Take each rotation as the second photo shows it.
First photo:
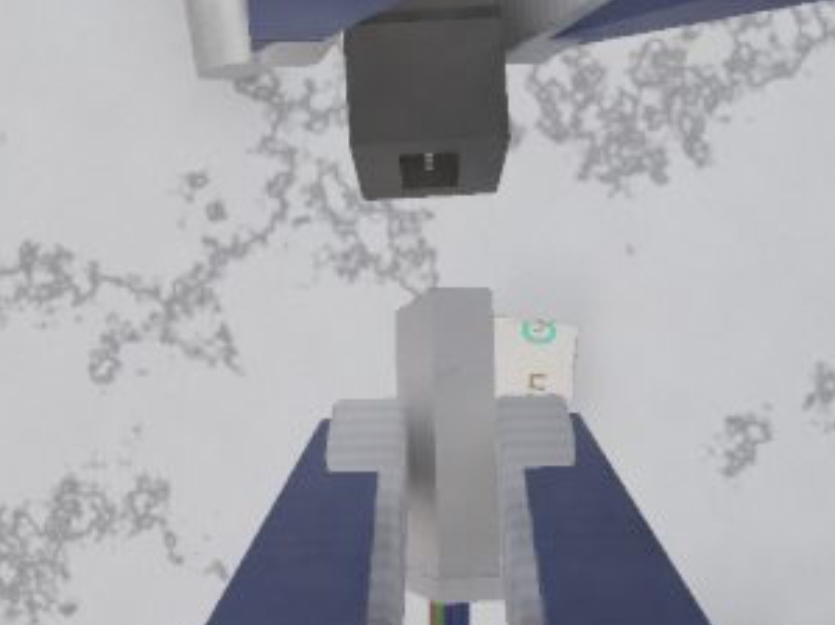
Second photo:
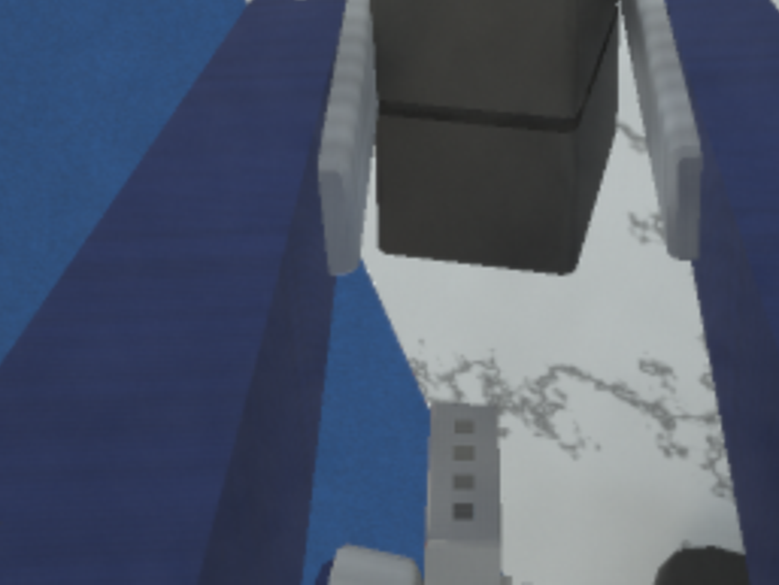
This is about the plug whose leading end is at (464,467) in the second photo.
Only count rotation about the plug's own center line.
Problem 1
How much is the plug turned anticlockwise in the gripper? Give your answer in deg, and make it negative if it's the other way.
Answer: 15
